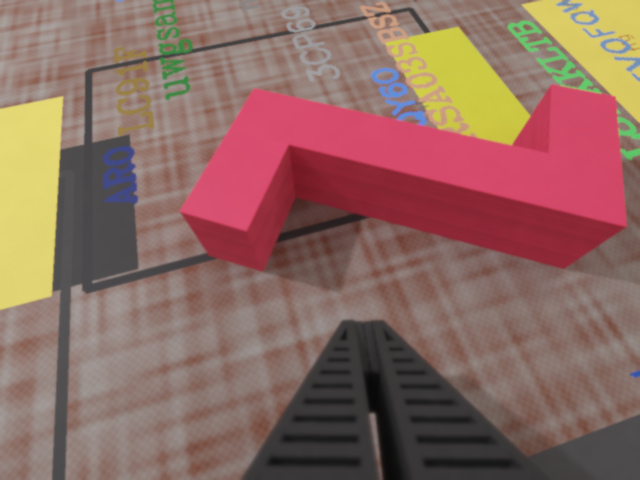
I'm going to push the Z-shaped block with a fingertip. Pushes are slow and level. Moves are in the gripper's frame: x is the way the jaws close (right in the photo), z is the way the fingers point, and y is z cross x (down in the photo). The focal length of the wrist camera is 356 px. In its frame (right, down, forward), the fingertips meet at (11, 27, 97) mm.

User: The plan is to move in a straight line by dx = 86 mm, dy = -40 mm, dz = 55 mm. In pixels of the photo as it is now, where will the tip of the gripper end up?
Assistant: (593, 148)

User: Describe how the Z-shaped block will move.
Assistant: It slides, and turns counterclockwise by about 20° (seen from above).
